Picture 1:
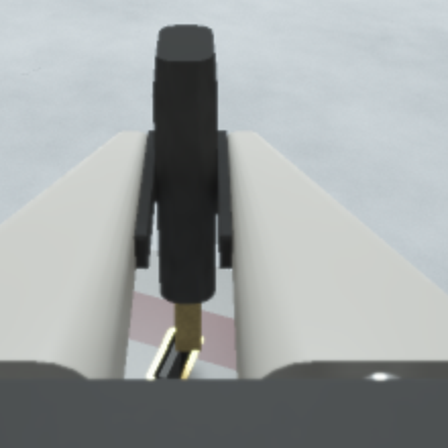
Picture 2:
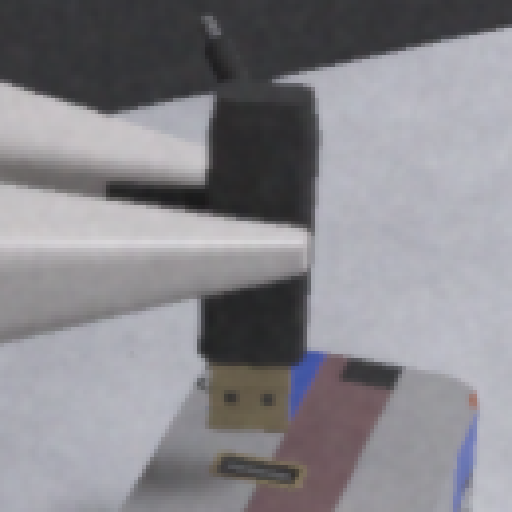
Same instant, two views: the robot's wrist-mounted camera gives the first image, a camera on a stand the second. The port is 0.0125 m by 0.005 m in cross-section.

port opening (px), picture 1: x=175, y=357
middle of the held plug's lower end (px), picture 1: x=189, y=327
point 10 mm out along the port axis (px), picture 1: x=179, y=317
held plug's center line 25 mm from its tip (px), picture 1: x=187, y=210
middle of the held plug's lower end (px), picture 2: x=247, y=425
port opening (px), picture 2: x=257, y=470
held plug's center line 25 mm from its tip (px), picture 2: x=256, y=274
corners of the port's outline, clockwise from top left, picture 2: x=223, y=453, x=302, y=468, x=292, y=486, x=213, y=471
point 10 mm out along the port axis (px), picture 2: x=259, y=415
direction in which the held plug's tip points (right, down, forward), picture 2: [-0.07, 0.88, 0.46]
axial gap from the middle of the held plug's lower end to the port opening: 9 mm
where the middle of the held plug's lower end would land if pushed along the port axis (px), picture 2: x=246, y=476
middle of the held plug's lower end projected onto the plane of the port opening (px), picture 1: x=185, y=365
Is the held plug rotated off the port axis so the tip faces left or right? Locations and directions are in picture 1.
right
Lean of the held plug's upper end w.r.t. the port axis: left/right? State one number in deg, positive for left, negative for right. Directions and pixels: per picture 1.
+5
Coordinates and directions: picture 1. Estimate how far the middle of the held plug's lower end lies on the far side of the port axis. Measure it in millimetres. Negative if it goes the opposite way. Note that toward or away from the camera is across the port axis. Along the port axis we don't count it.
-2
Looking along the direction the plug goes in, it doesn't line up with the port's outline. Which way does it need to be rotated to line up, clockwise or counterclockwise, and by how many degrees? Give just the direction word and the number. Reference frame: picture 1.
clockwise 17
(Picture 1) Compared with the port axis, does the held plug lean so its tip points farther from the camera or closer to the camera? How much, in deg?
1° closer
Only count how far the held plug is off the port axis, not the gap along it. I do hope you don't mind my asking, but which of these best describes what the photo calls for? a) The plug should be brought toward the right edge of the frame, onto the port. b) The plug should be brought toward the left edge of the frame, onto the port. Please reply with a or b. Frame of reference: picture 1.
b
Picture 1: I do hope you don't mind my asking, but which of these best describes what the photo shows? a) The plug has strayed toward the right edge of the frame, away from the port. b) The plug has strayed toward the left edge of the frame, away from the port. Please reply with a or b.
a
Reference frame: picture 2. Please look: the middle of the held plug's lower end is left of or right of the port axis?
left
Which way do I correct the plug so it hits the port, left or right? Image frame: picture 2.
right
